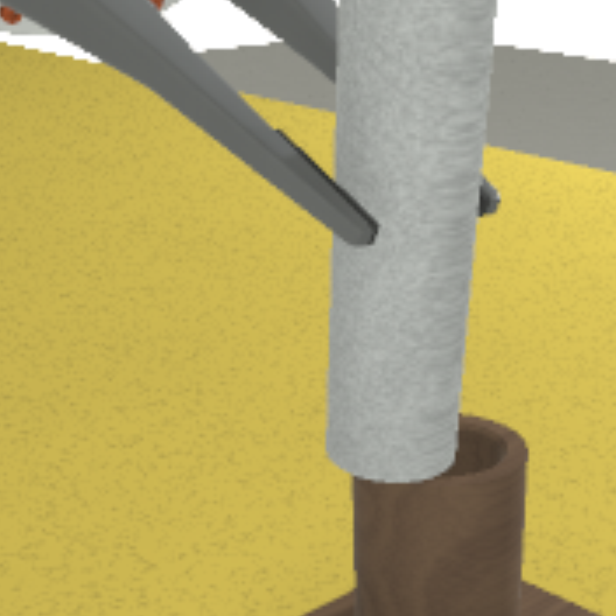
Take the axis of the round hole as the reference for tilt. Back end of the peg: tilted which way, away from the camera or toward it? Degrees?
Toward the camera, 4°

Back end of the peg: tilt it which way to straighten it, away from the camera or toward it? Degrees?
Away from the camera, 4°

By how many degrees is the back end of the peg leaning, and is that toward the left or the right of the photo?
4°, toward the right.

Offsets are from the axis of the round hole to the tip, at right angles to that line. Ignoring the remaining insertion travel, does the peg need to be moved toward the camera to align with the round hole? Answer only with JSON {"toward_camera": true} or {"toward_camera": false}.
{"toward_camera": false}

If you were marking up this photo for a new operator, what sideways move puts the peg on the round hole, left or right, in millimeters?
Right, 10.1 mm

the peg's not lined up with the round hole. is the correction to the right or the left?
to the right

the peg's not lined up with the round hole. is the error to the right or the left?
to the left
